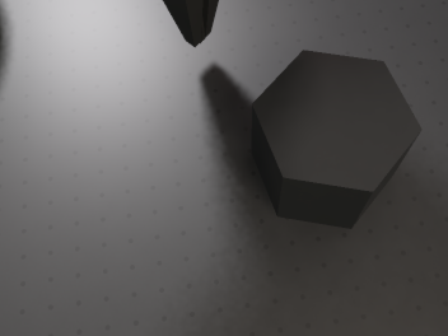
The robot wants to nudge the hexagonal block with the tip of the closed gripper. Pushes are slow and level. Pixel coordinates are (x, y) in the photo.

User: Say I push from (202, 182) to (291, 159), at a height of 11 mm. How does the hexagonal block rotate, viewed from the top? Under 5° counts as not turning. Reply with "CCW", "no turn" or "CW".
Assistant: no turn
